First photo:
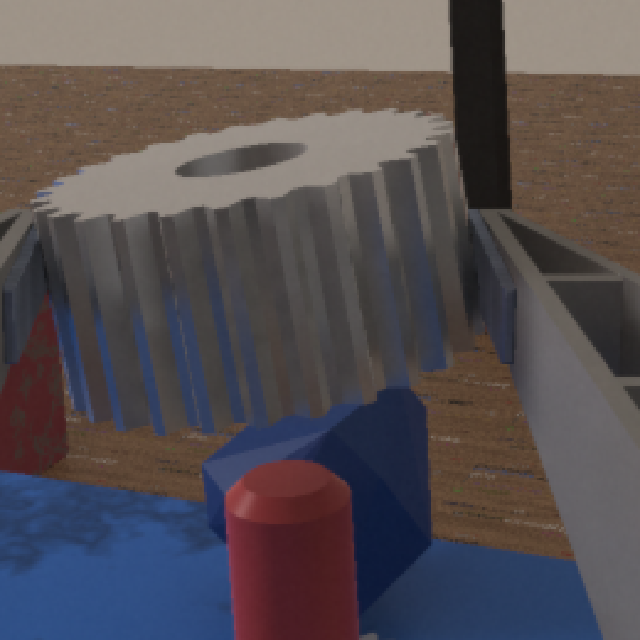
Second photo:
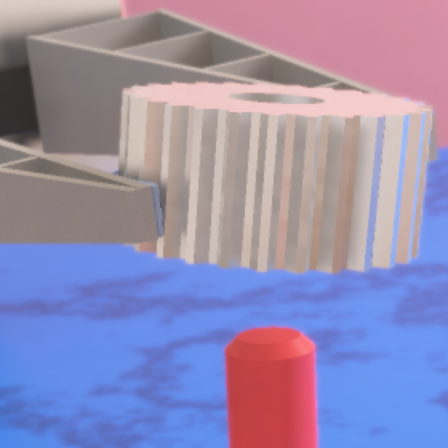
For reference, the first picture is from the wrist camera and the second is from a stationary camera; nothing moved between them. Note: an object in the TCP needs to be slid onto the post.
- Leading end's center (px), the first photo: [277, 351]
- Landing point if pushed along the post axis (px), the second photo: [269, 335]
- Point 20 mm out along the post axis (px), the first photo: [273, 299]
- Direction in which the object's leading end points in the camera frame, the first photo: [0.18, 0.98, 0.12]
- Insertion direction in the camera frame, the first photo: [0.07, 0.99, 0.15]

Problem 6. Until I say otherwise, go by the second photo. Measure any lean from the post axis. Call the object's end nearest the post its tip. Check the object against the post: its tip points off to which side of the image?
Left

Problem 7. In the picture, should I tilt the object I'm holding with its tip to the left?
No

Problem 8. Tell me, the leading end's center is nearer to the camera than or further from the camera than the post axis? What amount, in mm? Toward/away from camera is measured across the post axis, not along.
Nearer, 0.1 mm
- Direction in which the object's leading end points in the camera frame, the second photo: [-0.04, 0.95, 0.30]
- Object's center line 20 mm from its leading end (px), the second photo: [275, 105]
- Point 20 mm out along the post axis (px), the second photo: [263, 203]
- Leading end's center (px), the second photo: [265, 242]

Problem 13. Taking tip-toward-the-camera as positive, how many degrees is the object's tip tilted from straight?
2 degrees

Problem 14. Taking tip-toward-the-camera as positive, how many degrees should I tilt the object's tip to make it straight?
-2 degrees
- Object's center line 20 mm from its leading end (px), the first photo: [243, 169]
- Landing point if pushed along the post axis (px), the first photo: [286, 478]
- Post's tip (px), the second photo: [268, 335]
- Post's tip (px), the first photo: [286, 478]

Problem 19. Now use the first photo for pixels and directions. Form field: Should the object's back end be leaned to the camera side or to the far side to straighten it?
The back end should be leaned 2° to the camera side.

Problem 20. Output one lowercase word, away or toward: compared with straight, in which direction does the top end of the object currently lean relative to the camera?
away
